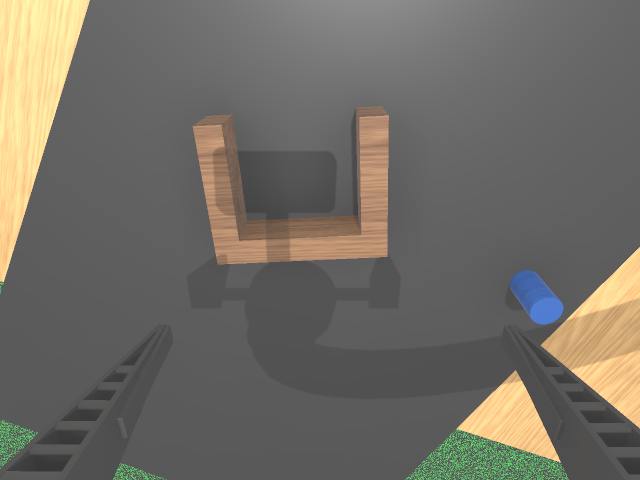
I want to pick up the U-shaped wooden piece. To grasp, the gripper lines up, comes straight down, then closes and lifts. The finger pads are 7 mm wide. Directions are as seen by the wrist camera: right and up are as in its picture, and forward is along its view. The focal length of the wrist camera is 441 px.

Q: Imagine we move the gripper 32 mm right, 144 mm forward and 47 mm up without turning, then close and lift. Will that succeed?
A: No.
